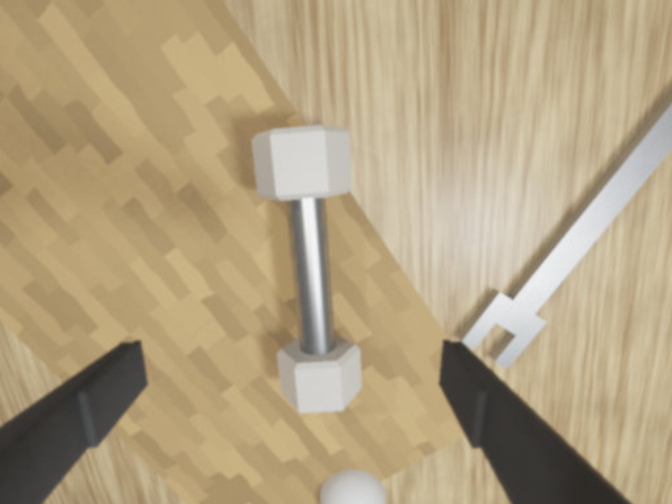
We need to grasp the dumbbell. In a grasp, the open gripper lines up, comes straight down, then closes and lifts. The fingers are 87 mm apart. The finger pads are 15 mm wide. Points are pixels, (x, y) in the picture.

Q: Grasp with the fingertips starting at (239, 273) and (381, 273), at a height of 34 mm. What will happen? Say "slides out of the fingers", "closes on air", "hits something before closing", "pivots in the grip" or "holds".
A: slides out of the fingers
